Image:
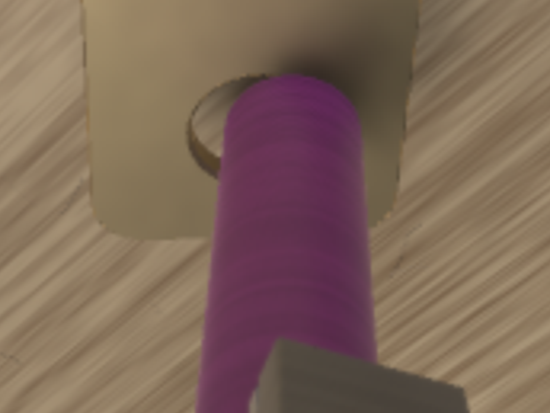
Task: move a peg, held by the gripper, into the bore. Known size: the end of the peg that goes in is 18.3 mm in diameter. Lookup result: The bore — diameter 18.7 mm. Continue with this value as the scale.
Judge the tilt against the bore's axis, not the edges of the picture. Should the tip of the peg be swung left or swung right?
It should be swung left.
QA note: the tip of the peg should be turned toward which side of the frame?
Left
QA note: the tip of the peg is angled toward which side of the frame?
Right
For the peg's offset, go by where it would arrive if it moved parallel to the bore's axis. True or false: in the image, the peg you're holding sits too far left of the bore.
False
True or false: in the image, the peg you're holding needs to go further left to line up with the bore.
True
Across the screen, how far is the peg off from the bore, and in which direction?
4 mm to the right
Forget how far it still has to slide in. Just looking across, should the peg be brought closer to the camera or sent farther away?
farther away
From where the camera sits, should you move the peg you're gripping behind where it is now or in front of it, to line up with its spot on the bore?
Behind
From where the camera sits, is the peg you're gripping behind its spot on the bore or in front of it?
In front
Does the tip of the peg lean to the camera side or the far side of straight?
It leans to the far side, by 6°.
